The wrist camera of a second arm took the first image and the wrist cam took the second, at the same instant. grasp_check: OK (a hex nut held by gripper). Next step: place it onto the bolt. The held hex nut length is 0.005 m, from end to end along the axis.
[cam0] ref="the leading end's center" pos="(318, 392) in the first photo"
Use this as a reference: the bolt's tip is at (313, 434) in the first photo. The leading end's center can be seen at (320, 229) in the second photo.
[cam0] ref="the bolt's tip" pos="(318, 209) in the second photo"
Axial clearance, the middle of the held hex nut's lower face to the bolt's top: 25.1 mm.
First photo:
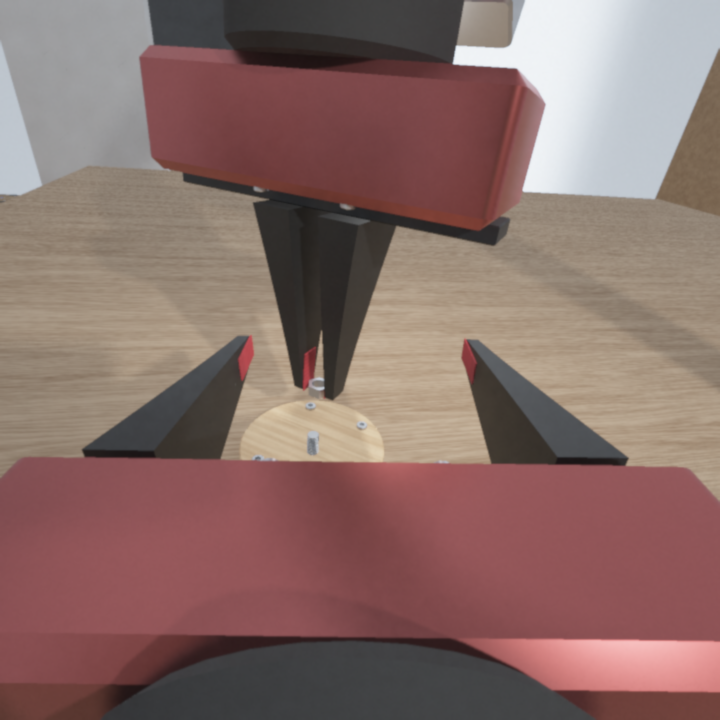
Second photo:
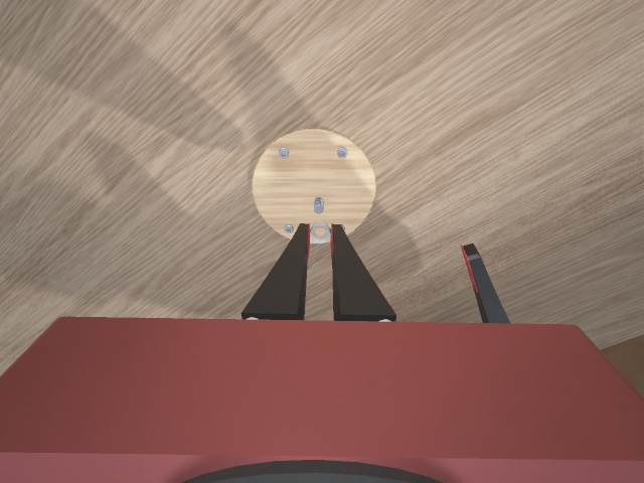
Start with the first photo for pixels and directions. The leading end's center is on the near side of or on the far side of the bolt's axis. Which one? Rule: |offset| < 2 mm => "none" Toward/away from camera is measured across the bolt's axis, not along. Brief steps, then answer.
The first photo: leading end at (318, 392), bolt at (313, 434)
The second photo: leading end at (320, 229), bolt at (318, 209)
Let g be the gap along the axis, d the offset away from the first photo's camera, and s the offset to the right in the first photo
s ≈ 1.9 mm
In the first photo it looks 19.3 mm out along the axis: 0.75 g + 0.66 d = 19.3
In the second photo it looks 10.0 mm out along the axis: 0.46 g - 0.76 d - 0.46 s = 10.0
Solving: g = 25.0 mm, d = 0.8 mm
Final answer: none
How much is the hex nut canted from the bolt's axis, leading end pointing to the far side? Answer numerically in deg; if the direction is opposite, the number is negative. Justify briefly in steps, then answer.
If it were straight, the hex nut would be seen about 54° from end-on
It's seen about 56° from end-on
Its tail end leans 56 - 54 = 2° to the far side, so its leading end points to the near side
Final answer: -2
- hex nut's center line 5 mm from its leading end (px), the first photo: (319, 383)
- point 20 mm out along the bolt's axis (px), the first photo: (314, 402)
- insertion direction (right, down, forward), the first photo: [-0.08, 0.85, 0.52]
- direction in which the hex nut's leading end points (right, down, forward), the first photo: [-0.10, 0.87, 0.48]
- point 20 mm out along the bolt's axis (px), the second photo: (318, 227)
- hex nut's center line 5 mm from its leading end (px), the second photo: (320, 233)
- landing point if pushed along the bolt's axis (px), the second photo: (320, 207)
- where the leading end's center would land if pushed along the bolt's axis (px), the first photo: (317, 433)
